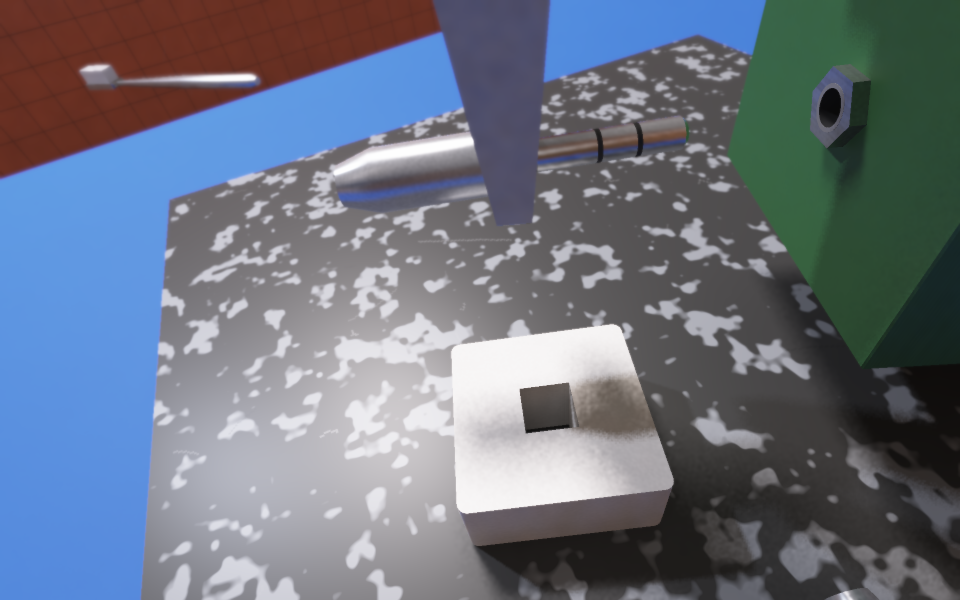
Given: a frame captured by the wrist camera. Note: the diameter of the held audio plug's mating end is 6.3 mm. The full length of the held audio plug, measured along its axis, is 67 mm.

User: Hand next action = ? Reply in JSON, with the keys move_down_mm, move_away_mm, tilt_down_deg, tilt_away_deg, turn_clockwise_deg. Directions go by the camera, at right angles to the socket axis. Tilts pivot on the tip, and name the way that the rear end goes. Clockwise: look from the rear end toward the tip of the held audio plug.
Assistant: {"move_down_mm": -1.5, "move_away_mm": 1.0, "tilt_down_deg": -3, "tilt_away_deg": 5, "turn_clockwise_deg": 0}
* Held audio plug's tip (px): (684, 132)
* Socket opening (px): (829, 108)
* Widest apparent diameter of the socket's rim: 40 px
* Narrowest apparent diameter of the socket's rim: 21 px
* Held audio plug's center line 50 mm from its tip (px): (428, 172)
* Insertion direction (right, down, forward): [0.99, -0.08, -0.10]
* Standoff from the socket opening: 26.7 mm
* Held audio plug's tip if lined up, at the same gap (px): (683, 123)
